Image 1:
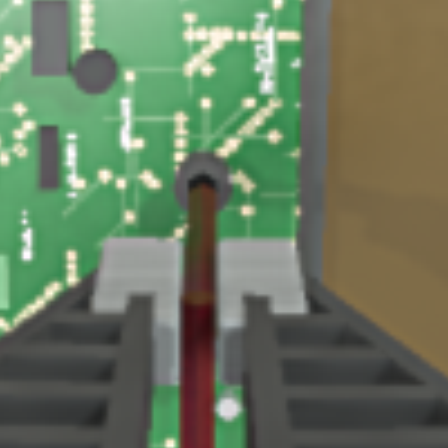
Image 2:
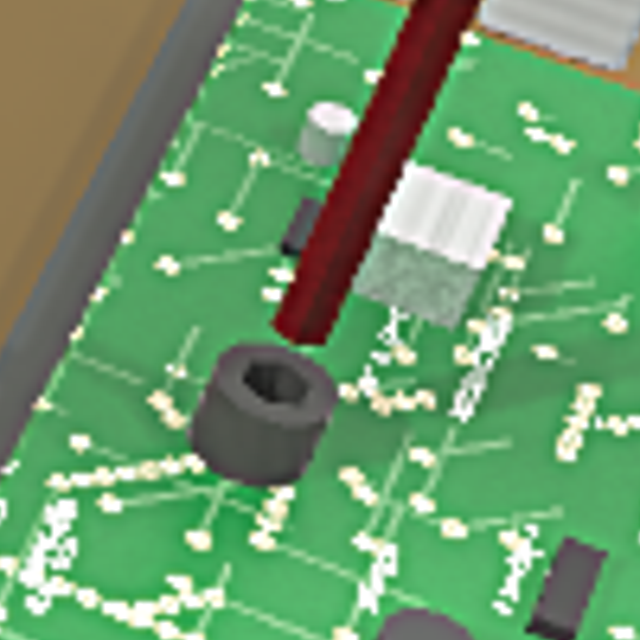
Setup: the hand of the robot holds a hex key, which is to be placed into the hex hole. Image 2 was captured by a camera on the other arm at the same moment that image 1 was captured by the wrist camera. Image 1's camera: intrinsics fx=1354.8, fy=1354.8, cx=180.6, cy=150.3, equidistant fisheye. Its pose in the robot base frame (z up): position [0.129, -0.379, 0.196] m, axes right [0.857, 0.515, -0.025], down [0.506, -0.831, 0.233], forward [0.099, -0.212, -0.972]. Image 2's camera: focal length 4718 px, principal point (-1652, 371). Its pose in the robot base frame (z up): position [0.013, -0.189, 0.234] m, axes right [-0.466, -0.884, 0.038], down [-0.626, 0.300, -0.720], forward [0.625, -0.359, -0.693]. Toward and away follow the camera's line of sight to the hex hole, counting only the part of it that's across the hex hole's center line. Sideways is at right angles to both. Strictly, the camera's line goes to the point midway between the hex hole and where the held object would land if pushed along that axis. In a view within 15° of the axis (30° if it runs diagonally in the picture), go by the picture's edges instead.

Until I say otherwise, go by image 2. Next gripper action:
It's lined up and straight, so push it straight in.
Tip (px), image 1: (202, 198)
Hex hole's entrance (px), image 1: (202, 188)
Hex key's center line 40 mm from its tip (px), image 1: (198, 298)
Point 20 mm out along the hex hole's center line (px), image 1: (201, 230)
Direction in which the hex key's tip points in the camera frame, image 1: [0.02, -0.23, 0.97]
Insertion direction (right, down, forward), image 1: [0.02, -0.23, 0.97]
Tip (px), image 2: (300, 330)
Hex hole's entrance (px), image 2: (276, 383)
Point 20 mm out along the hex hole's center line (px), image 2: (374, 164)
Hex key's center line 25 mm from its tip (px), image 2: (426, 47)
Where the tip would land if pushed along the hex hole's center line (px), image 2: (276, 382)
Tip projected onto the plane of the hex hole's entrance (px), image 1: (202, 189)
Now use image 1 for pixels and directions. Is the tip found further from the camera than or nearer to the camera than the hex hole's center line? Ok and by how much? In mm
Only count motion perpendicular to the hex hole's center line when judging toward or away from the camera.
Further, 0.1 mm
